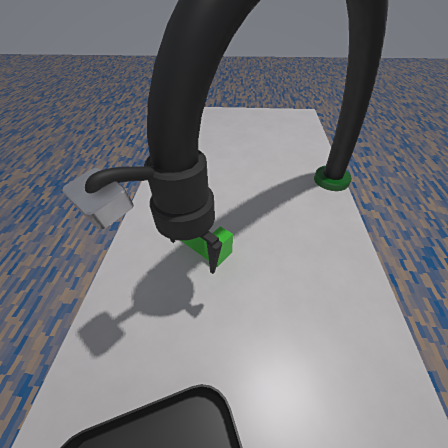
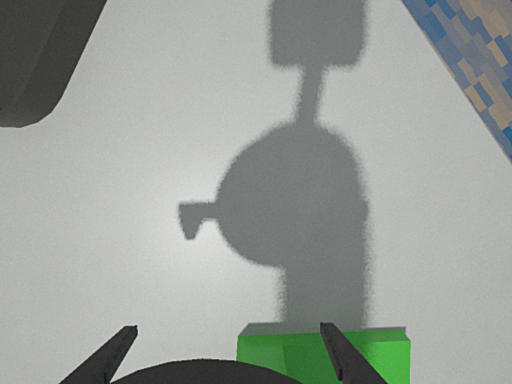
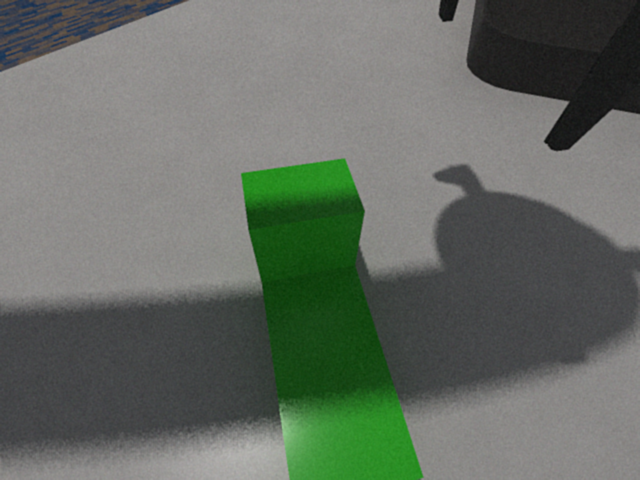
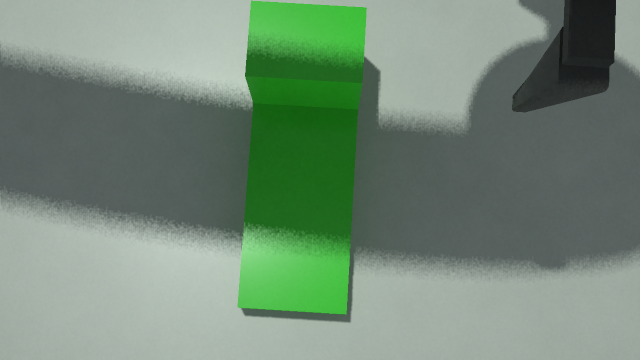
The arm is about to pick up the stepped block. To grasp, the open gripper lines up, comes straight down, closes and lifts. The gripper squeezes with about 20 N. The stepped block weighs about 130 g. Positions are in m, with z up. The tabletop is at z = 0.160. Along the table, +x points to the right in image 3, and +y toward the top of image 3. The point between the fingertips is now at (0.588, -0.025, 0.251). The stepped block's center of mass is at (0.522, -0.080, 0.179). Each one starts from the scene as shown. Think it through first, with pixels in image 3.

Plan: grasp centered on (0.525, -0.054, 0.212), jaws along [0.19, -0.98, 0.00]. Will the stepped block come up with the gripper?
Open fingertips: (304, 134) and (343, 280)
Their height above the table: 0.052 m
Way in: clear.
The fingers overlap it by 0.004 m from their tips.
Width at the pads: 0.030 m
Once gripped, the pads press on it head-on.
Weight: about 130 g
Center of mass: (313, 288), 0.028 m horizontally from the middle of where it's gripped
The pads can hold that.
Answer: Yes.

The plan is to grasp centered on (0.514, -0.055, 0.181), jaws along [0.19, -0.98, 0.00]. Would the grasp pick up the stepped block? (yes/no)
Open fingertips: (287, 179) and (314, 316)
Their height above the table: 0.021 m
Way in: clear.
The fingers overlap it by 0.035 m from their tips.
Width at the pads: 0.030 m
Once gripped, the pads press on it head-on.
Weight: about 130 g
Center of mass: (313, 288), 0.026 m horizontally from the middle of where it's gripped
The pads can hold that.
Answer: yes
